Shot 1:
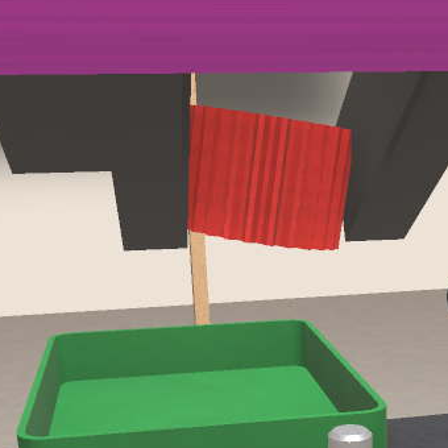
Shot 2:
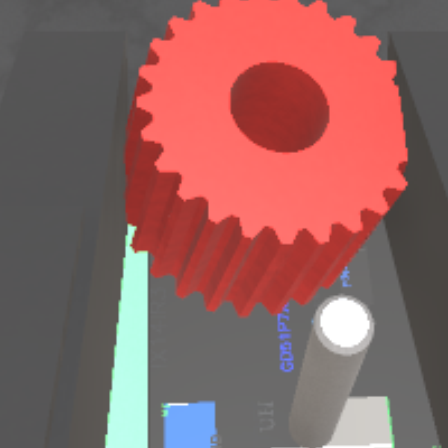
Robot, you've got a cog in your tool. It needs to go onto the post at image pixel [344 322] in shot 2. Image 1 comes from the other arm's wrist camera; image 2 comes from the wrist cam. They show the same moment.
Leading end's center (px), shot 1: (258, 236)
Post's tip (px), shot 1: (350, 429)
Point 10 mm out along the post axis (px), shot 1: (349, 369)
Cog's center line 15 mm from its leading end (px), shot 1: (271, 131)
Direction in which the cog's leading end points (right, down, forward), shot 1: [-0.15, 0.95, 0.29]
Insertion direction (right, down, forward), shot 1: [0.02, 0.95, 0.33]
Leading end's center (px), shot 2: (240, 191)
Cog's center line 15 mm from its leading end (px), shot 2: (275, 116)
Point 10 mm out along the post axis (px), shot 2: (354, 292)
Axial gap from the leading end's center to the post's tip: 30.8 mm
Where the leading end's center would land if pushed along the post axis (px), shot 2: (232, 302)
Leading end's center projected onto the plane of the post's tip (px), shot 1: (266, 431)
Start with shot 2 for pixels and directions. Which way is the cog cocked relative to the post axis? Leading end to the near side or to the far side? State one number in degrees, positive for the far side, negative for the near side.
-2.5
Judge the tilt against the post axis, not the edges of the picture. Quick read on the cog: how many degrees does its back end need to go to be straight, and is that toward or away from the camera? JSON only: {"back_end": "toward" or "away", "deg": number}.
{"back_end": "toward", "deg": 2.5}
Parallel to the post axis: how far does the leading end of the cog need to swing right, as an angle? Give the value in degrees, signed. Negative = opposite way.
+9.4
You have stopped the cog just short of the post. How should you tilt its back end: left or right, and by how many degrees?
Left, 9.4°
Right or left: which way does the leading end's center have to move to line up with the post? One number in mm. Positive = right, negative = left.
+13.4
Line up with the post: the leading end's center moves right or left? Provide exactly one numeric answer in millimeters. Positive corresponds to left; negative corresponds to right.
-13.4
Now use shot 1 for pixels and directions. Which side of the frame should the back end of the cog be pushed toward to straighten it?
Left
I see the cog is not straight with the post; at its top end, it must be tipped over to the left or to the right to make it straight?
It must be tipped to the left.
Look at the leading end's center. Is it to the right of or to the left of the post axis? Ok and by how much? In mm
Left, 13.4 mm
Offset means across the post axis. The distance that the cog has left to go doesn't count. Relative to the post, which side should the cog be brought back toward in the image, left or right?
Right
